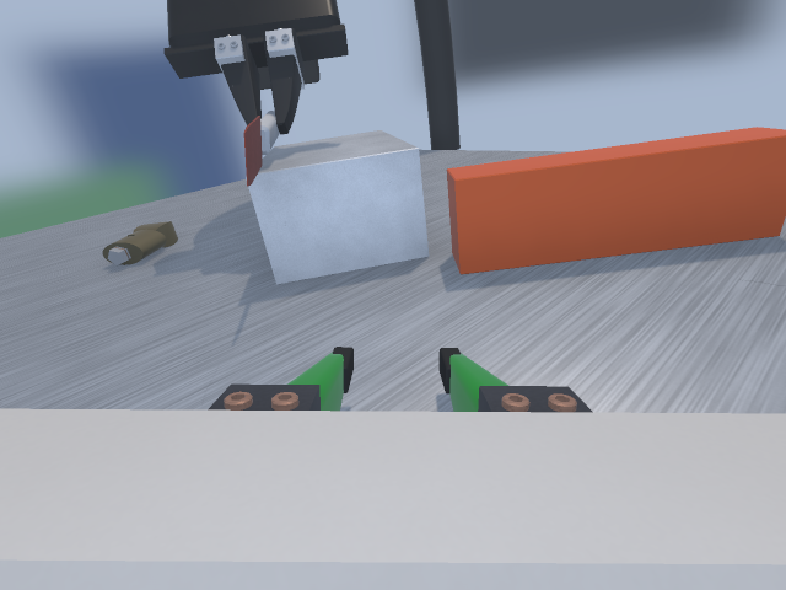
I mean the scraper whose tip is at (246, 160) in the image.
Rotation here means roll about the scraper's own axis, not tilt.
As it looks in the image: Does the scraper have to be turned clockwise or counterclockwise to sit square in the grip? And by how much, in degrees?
14° counterclockwise
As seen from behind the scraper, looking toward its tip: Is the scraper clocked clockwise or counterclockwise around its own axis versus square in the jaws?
Counterclockwise
